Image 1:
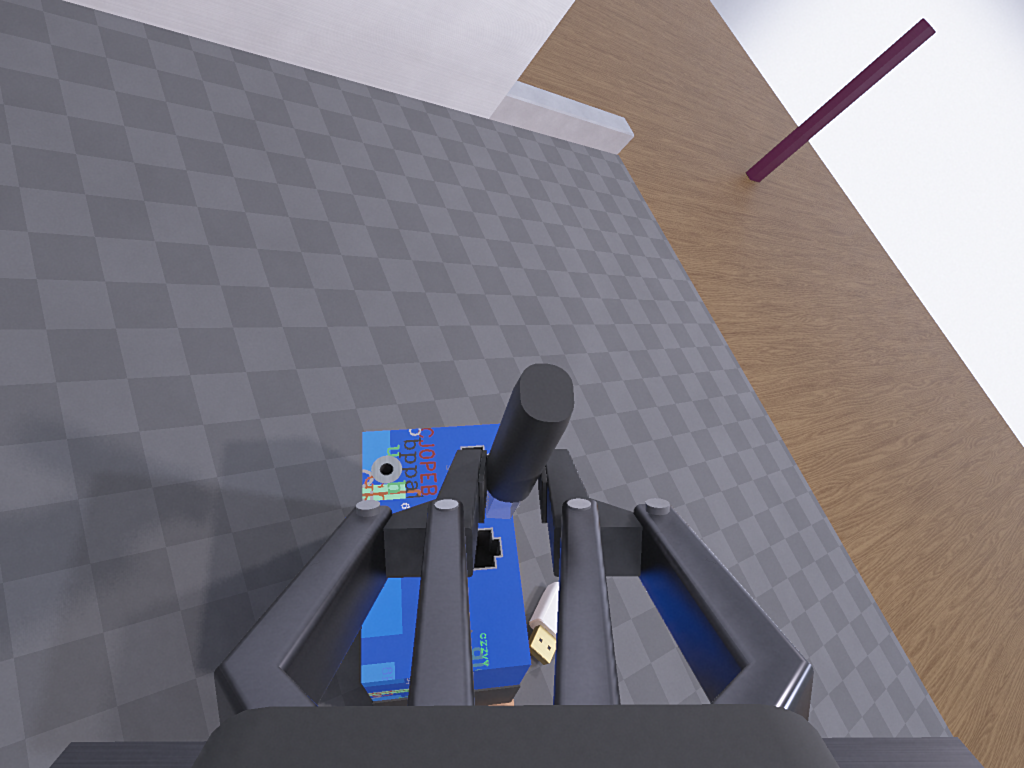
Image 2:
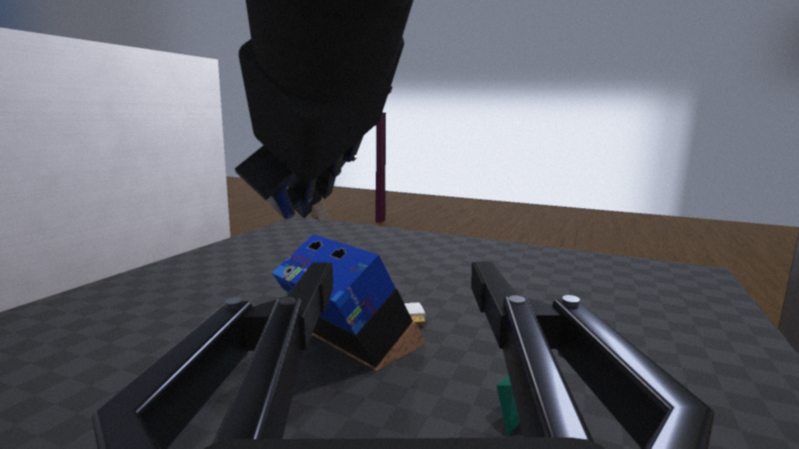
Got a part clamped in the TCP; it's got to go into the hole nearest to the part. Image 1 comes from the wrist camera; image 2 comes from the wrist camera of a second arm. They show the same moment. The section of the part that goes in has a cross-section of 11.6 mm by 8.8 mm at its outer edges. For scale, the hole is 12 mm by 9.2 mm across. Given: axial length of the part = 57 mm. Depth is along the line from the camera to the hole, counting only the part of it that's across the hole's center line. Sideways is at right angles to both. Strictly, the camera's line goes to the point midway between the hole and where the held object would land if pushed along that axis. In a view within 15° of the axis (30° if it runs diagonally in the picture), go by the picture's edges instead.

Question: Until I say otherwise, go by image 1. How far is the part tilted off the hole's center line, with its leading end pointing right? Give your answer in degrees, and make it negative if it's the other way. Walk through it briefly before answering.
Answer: Leading end at (498, 498)
50 mm back along its center line: (539, 407)
If it were straight, that would be at (514, 401)
The difference has a component of 25.8 px right
At about 4.85 px/mm, that's 25.8 / 4.85 = 5.3 mm
Its back end leans asin(5.3 / 50) = 6° that way, so its leading end points left
Answer: -6
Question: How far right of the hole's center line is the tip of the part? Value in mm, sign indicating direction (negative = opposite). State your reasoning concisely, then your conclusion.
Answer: Leading end at (498, 498), hole at (482, 548)
Gap along the axis ≈ 33.1 mm
Pushed straight in, it lands at (490, 540)
Its miss has a component of 7.5 px right
Scale that way ≈ 3.22 px/mm
Offset = 7.5 / 3.22 = 2.3 mm
Answer: 2.3
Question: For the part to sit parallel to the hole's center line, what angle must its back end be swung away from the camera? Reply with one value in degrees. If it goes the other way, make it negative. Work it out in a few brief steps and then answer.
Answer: Leading end at (498, 498)
50 mm back along its center line: (539, 407)
If it were straight, that would be at (514, 401)
The difference has a component of 1.5 px towards the camera
At about 4.13 px/mm, that's 1.5 / 4.13 = 0.4 mm
Its back end leans asin(0.4 / 50) = 0° that way
Answer: 0
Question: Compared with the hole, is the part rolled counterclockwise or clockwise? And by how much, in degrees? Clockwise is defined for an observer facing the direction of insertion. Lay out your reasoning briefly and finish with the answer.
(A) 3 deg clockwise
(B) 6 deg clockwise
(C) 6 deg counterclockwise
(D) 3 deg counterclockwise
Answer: Across its leading end, its midline runs from (482, 497) to (514, 499)
Matched to the hole, that would run from (482, 498) to (514, 497)
So it's rolled about 6° clockwise
Answer: B
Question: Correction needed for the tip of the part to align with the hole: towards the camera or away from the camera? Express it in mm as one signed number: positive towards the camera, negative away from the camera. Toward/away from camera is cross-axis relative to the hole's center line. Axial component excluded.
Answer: 3.1
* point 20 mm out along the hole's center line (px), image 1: (485, 525)
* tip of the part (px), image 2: (320, 217)
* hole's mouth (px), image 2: (338, 254)
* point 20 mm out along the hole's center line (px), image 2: (327, 234)
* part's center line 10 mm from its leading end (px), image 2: (315, 206)
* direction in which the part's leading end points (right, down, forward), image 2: [0.25, 0.82, 0.52]
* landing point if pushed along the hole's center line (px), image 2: (338, 250)
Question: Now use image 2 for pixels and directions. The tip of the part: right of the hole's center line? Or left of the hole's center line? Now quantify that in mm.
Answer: right, 1.6 mm
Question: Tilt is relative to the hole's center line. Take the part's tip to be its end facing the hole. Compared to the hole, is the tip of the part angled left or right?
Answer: Left.
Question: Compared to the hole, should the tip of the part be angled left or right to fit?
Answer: Right.
